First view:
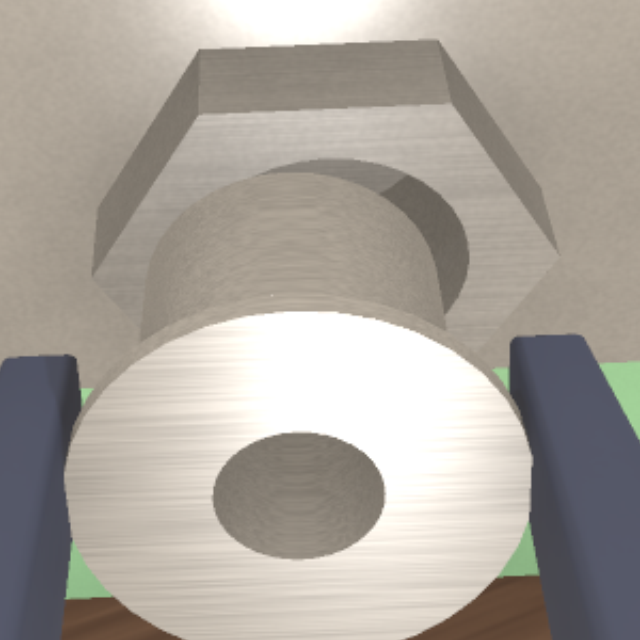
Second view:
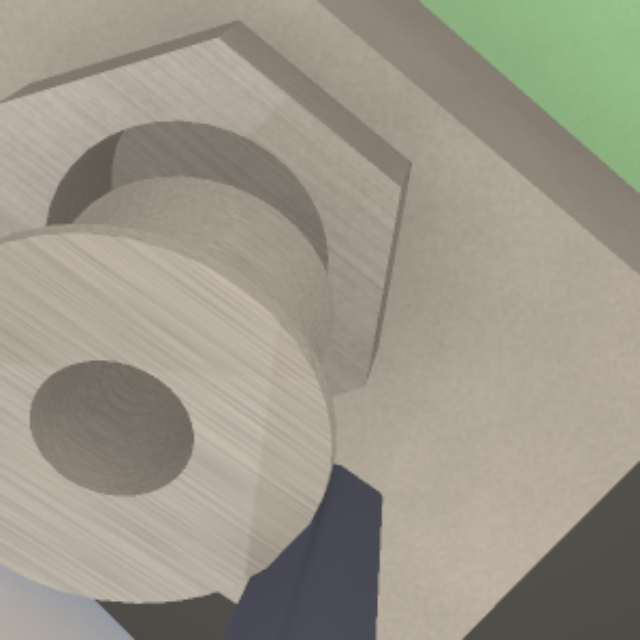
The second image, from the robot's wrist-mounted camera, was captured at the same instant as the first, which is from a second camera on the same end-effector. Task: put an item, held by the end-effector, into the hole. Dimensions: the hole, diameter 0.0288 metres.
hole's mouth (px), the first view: (326, 267)
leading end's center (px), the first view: (291, 293)
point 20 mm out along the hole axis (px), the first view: (342, 432)
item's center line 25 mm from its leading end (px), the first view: (299, 496)
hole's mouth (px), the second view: (188, 252)
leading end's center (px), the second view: (196, 302)
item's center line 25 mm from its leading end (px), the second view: (112, 429)
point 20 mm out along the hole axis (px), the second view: (135, 321)
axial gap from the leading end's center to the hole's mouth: 0.50 cm
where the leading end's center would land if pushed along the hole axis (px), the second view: (207, 286)
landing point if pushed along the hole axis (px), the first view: (289, 256)

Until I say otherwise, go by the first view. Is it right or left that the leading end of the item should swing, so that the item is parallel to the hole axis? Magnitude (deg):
left, 1°

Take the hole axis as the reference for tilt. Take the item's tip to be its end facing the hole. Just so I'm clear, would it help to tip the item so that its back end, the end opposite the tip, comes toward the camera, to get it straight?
No

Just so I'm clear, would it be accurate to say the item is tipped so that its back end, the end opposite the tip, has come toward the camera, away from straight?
Yes

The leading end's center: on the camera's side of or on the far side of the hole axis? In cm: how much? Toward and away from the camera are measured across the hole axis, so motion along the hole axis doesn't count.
camera's side, 0.19 cm

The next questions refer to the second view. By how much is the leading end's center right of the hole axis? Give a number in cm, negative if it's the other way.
0.14

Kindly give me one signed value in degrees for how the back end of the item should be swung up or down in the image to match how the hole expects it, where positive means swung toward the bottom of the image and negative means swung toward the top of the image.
-6°

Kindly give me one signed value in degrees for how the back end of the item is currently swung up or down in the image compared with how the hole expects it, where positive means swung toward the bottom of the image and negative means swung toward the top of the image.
+6°
